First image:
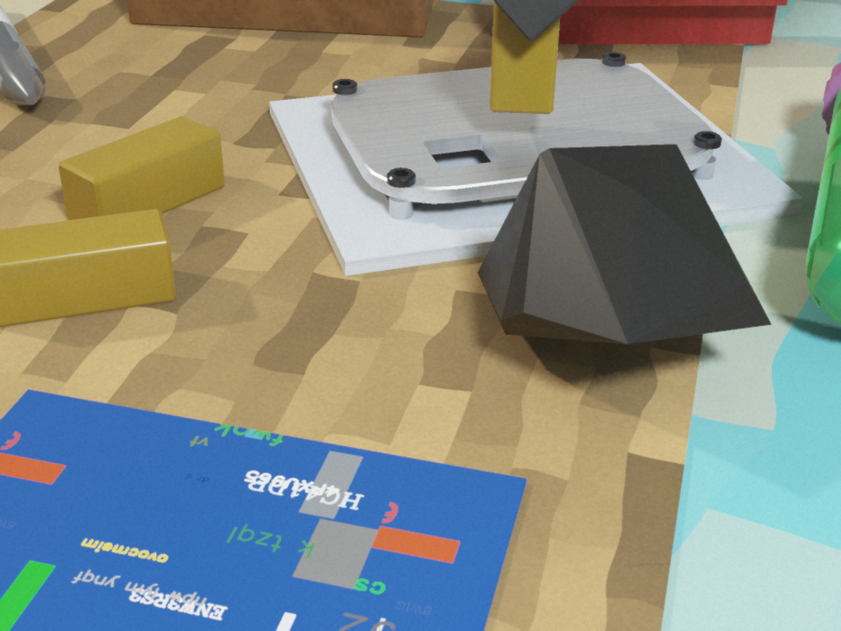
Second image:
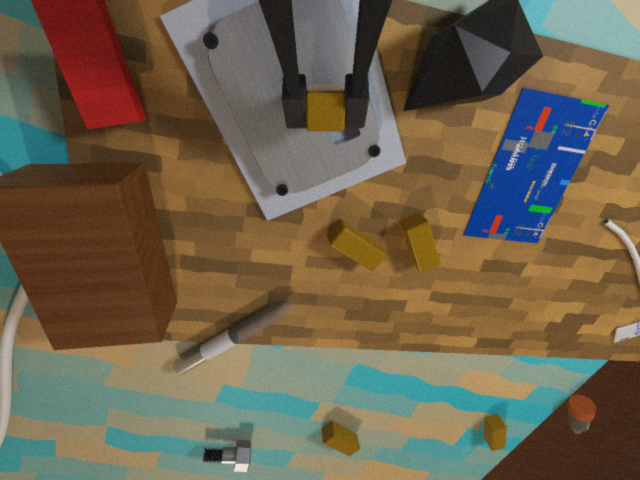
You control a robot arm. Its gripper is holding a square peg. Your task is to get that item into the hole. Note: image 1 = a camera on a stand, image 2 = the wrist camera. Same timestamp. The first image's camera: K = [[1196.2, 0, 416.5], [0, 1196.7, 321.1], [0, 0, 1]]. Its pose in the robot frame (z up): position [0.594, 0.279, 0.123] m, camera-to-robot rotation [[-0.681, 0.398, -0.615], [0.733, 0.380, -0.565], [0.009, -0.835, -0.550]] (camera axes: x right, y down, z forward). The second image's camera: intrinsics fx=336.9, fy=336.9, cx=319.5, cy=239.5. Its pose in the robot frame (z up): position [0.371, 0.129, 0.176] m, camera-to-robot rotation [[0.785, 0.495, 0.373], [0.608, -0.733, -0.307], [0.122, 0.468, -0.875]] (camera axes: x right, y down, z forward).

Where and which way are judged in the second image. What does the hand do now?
Swing the square peg's tail end 8 deg to the right, pivoting on its tip. Turn it 21 deg anticlockwise, as seen from its tail end. Move the square peg 0.0096 m to the right and 0.0123 m toward the bottom of the picture. Then push it straight in.
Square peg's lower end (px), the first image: (521, 105)
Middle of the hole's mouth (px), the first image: (461, 150)
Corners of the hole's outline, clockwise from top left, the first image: (421, 141), (481, 134), (503, 160), (440, 168)
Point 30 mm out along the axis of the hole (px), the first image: (466, 15)
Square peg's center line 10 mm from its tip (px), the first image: (523, 60)
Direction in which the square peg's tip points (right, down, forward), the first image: [-0.02, 0.90, 0.43]
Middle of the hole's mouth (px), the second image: (343, 127)
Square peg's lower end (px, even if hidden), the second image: (325, 101)
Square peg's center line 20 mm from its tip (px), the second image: (325, 107)
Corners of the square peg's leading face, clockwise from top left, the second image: (311, 86), (339, 85), (339, 116), (311, 116)
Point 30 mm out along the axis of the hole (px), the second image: (356, 140)
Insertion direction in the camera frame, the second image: [-0.12, -0.47, 0.88]
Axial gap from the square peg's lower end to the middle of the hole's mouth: 0.0070 m
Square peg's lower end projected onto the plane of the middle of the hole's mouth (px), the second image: (323, 99)
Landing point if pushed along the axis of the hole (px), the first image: (519, 134)
